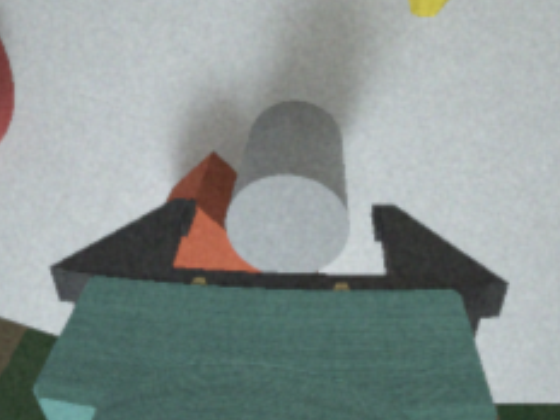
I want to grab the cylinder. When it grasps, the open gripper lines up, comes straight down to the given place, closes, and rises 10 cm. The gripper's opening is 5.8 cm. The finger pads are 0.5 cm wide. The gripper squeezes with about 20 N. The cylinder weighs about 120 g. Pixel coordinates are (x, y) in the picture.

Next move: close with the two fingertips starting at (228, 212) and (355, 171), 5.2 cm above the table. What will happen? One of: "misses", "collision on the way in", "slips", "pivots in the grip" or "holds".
holds
